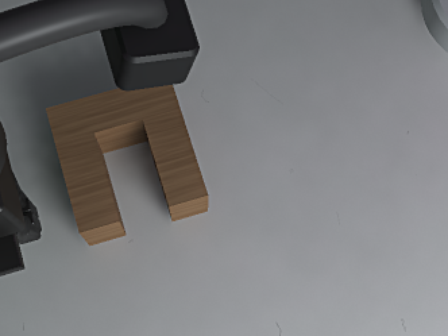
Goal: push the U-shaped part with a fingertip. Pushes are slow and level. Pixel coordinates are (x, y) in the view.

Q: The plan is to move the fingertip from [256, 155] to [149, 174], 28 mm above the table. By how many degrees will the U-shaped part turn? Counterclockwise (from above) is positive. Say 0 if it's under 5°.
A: -16
